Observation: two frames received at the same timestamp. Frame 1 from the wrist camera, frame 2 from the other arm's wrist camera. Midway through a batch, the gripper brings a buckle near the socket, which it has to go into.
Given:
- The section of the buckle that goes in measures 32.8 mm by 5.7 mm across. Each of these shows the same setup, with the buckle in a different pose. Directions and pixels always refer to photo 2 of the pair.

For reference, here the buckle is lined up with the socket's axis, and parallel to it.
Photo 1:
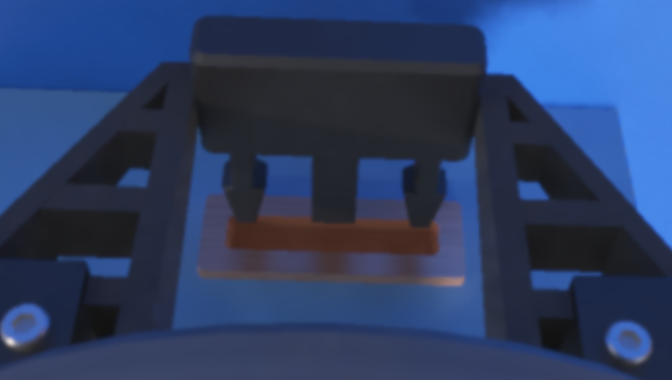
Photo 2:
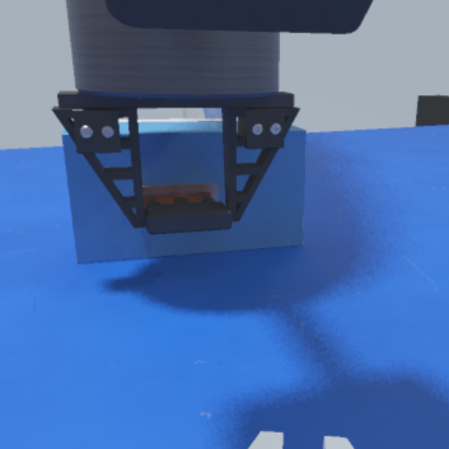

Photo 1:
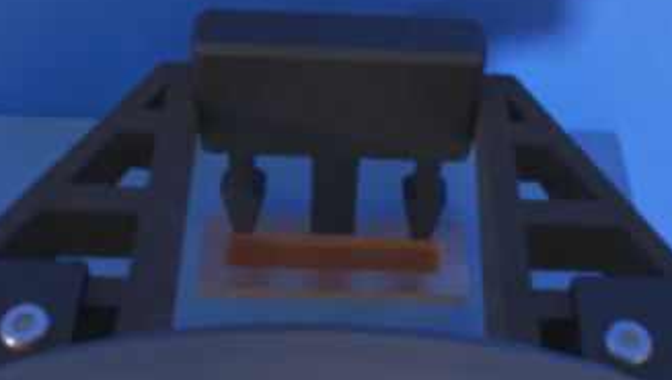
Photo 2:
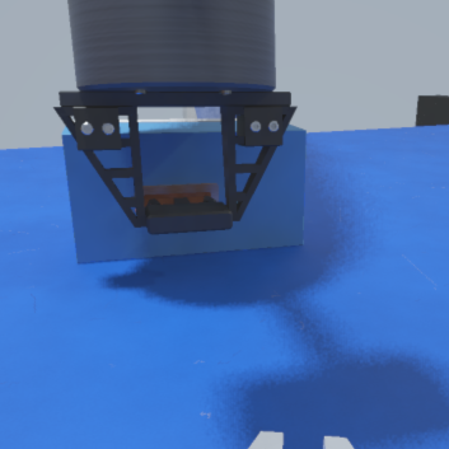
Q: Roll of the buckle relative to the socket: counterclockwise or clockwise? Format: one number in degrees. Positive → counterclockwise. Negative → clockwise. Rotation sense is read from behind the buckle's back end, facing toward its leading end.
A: 0
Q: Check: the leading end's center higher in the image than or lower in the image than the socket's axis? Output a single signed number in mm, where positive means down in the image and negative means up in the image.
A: 0
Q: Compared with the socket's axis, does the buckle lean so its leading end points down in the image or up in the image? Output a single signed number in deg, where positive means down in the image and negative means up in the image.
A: 0
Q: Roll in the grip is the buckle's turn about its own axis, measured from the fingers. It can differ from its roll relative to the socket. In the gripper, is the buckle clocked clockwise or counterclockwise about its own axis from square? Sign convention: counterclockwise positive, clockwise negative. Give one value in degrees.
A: 0
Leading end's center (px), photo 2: [180, 203]
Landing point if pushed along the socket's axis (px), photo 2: [178, 199]
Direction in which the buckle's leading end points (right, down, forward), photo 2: [-0.30, -0.34, 0.89]

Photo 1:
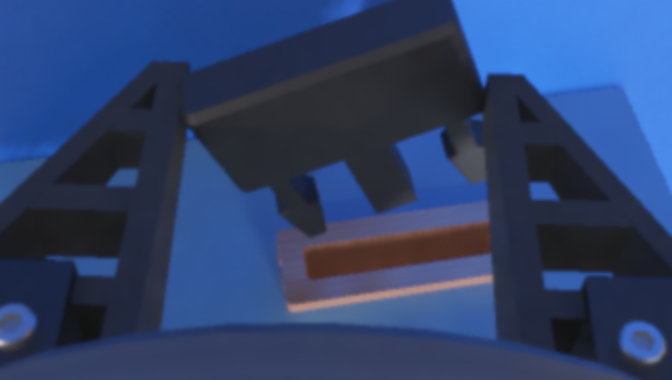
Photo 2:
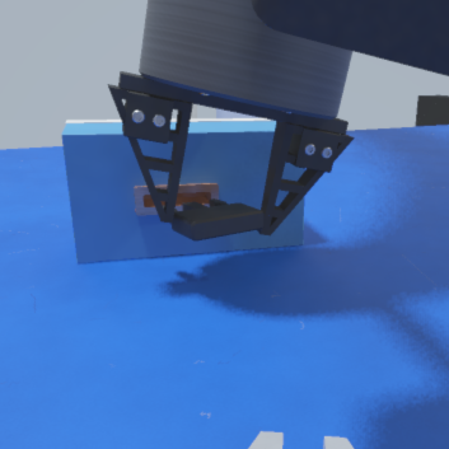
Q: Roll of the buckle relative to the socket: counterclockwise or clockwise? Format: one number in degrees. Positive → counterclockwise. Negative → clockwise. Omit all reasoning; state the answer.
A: 0
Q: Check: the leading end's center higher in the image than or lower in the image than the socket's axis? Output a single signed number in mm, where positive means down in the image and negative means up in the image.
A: 0
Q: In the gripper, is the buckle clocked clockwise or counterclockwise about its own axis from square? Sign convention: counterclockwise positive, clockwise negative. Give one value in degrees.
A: 12
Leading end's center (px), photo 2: [188, 208]
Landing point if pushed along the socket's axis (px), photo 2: [183, 199]
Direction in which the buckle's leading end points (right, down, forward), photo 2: [-0.62, -0.29, 0.73]

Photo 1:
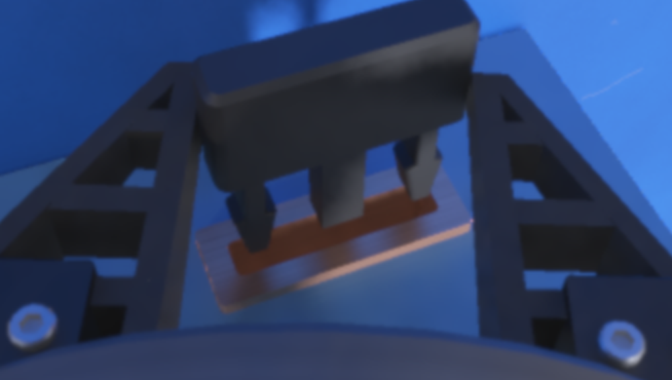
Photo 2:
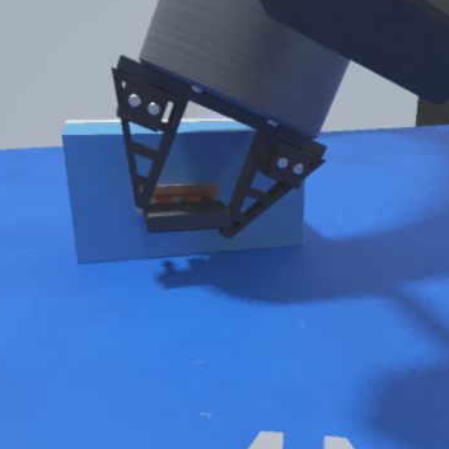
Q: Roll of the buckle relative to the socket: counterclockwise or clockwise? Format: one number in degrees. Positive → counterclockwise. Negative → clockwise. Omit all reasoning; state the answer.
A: 0
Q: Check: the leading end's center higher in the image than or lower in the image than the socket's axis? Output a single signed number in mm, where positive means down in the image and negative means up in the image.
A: 0
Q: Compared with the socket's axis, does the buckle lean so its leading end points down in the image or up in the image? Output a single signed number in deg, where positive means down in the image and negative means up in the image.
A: 0
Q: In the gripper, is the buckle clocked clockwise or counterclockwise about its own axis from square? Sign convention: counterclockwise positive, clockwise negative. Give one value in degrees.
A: 23
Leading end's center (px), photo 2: [178, 202]
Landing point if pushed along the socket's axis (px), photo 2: [177, 199]
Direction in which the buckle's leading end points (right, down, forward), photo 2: [-0.31, -0.34, 0.89]

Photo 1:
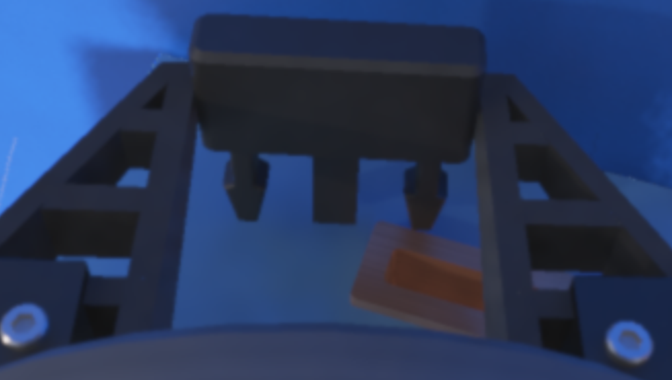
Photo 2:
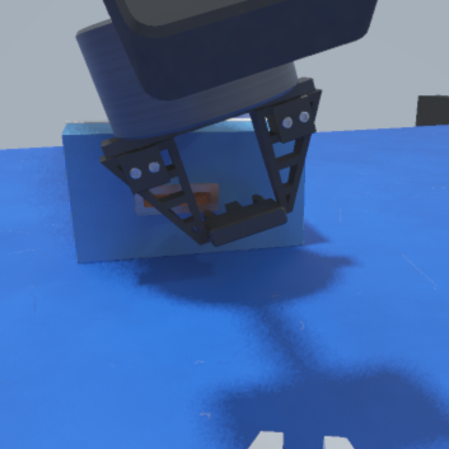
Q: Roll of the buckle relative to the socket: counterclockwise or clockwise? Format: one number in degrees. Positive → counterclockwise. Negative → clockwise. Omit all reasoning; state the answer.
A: 15
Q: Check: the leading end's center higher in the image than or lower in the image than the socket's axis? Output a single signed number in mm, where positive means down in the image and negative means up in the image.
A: 5
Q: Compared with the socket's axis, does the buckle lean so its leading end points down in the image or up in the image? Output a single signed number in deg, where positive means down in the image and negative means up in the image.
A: 0
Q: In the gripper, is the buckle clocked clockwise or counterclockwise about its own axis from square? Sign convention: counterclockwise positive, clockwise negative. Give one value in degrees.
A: -2
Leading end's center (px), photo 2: [231, 207]
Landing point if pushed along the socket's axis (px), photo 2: [230, 206]
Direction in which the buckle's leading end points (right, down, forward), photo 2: [-0.31, -0.34, 0.89]

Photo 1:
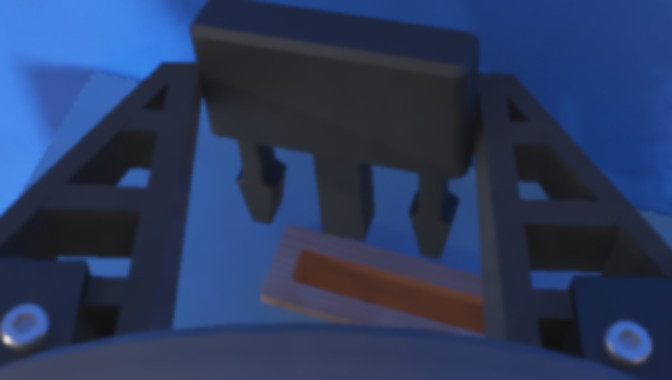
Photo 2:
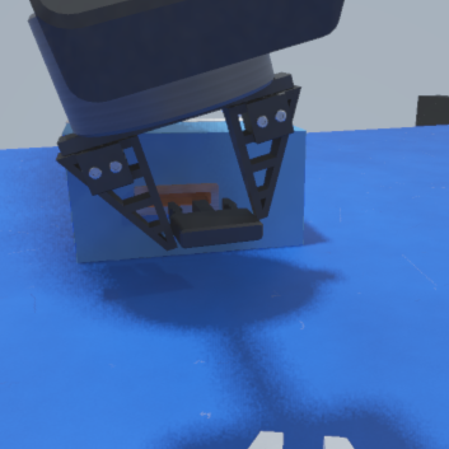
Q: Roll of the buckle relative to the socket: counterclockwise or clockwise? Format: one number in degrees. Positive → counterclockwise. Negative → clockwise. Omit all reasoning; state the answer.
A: -1
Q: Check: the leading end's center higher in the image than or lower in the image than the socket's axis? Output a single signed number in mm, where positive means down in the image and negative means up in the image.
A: -1
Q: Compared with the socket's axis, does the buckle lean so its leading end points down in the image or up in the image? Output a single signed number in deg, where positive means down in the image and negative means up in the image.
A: -7
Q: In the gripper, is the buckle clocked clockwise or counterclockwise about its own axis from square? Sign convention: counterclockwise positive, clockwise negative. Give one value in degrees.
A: -17
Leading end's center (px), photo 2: [198, 205]
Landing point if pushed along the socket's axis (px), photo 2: [193, 197]
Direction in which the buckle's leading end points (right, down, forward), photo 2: [-0.42, -0.44, 0.80]
